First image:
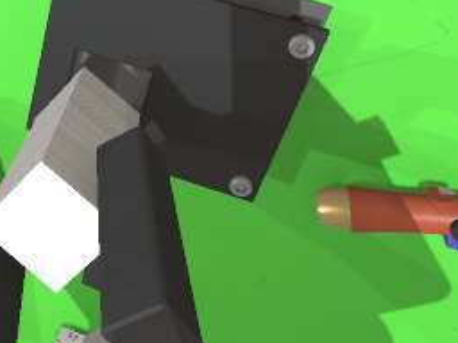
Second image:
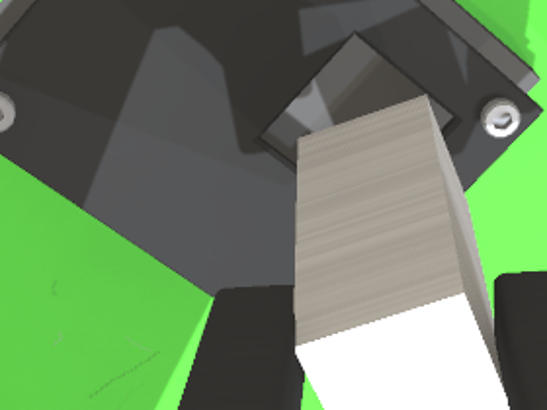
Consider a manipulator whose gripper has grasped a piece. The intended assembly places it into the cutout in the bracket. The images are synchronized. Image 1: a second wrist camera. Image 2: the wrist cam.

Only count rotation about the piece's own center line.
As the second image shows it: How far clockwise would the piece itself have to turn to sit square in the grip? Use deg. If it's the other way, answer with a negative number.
17

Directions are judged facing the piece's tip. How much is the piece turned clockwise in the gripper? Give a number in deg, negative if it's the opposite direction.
17

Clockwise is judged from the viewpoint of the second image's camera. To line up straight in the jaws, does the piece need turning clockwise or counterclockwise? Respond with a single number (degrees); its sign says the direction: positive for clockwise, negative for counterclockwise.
17
